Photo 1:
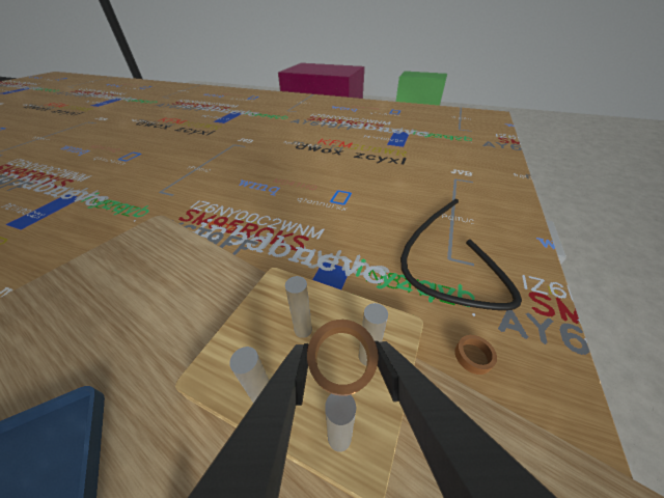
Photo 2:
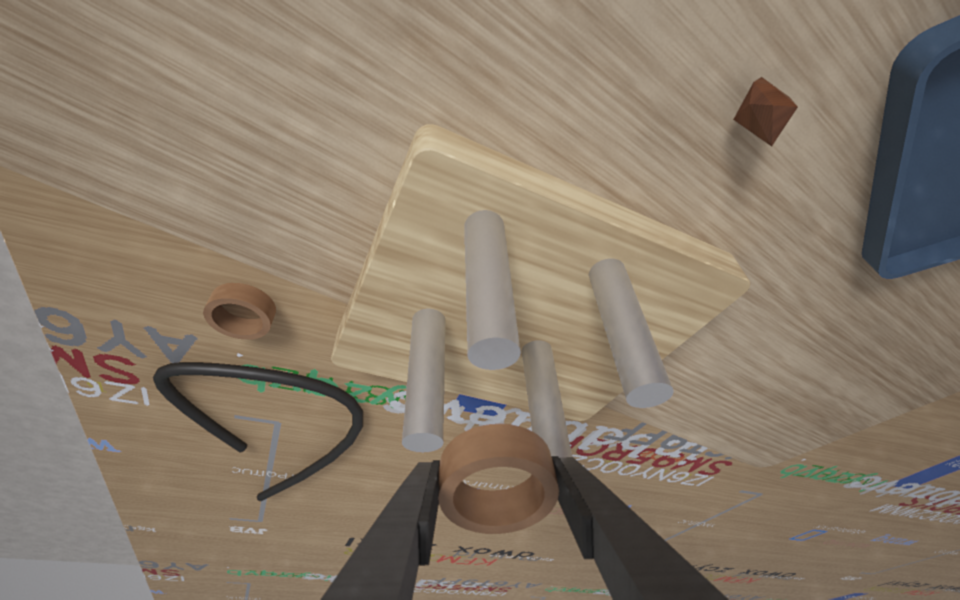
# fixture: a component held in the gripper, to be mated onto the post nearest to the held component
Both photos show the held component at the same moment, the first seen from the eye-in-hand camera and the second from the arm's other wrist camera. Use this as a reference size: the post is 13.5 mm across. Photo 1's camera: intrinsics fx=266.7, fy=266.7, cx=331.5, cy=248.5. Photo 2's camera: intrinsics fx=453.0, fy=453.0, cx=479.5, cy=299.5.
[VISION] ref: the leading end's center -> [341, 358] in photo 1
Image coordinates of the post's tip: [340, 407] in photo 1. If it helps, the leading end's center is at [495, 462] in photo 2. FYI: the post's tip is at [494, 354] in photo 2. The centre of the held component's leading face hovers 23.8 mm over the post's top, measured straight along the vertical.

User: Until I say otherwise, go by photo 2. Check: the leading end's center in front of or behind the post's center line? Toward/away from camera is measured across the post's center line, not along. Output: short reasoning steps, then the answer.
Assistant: Photo 2: leading end at [495, 462], post at [494, 354]
Photo 1: leading end at [341, 358], post at [340, 407]
Let g be the gap along the axis, d the offset away from photo 2's camera, and s the offset to the right in photo 2
s ≈ -1.5 mm
In photo 2 it looks 25.3 mm out along the axis: 0.8 g + 0.6 d = 25.3
In photo 1 it looks 16.7 mm out along the axis: 0.27 g + 0.95 d - 0.15 s = 16.7
Solving: g = 23.7 mm, d = 10.6 mm
So: Behind

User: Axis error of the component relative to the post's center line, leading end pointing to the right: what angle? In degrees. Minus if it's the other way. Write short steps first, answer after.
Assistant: Leading end at [495, 462]
10 mm back along its center line: [499, 500]
If it were straight, that would be at [498, 506]
The difference has a component of 1.1 px to the right
At about 4.58 px/mm, that's 1.1 / 4.58 = 0.2 mm
Its back end leans asin(0.2 / 10) = 1° that way, so its leading end points to the left
So: -1

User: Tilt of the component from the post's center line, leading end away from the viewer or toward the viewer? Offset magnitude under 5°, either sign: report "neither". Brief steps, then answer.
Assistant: Leading end at [495, 462]
10 mm back along its center line: [499, 500]
If it were straight, that would be at [498, 506]
The difference has a component of 4.5 px toward the viewer
At about 1.7 px/mm, that's 4.5 / 1.7 = 2.6 mm
Its back end leans asin(2.6 / 10) = 15° that way, so its leading end points away from the viewer
So: Away

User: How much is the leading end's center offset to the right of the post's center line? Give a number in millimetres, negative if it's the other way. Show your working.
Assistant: Leading end at [495, 462], post at [494, 354]
Gap along the axis ≈ 23.8 mm
Pushed straight on, it lands at [490, 378]
Its miss has a component of 5.6 px to the left
Scale that way ≈ 3.79 px/mm
Offset = 5.6 / 3.79 = 1.5 mm
So: -1.5

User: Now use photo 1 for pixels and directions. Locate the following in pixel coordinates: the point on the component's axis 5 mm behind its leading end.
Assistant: [342, 356]

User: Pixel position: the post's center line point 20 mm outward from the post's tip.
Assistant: [341, 390]

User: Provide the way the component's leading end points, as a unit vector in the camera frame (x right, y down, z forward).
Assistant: [0.01, 0.52, 0.85]

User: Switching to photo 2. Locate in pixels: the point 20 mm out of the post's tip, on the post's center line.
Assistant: [499, 425]

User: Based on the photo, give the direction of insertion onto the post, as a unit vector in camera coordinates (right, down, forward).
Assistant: [-0.04, -0.72, 0.70]

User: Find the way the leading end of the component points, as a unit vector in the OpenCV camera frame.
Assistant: [-0.05, -0.51, 0.86]

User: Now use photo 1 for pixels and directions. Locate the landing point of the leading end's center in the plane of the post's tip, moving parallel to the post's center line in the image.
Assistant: [341, 381]

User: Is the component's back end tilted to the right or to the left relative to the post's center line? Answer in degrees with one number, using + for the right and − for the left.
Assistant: 1

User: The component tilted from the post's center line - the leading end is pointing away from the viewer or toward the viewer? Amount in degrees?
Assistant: Away, 15°

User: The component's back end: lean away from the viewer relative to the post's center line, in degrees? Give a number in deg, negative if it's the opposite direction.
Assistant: -15
